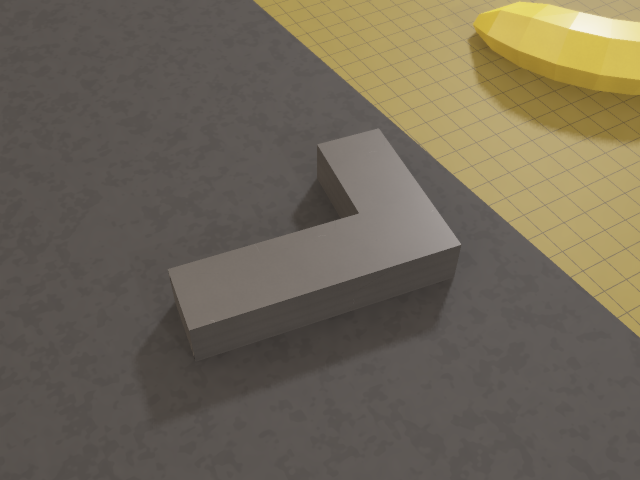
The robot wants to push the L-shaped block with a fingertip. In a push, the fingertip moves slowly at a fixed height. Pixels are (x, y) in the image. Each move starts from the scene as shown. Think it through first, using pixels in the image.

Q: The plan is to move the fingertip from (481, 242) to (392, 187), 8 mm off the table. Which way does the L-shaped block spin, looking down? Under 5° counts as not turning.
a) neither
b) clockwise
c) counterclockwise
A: Center of mass: (333, 245)
Looking along the push, its line passes 38 mm right of the center of mass.
Pushing on the right turns it counterclockwise.
Answer: c

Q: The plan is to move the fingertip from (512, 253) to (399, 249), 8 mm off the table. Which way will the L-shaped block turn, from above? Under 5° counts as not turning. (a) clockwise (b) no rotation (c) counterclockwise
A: Center of mass: (333, 245)
The line of the push goes through the center of mass.
That leaves almost no lever to turn it.
Answer: b

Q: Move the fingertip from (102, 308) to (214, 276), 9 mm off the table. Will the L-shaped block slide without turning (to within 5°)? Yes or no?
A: Center of mass: (333, 245)
Looking along the push, its line passes 1 mm left of the center of mass.
That leaves almost no lever to turn it.
Answer: Yes
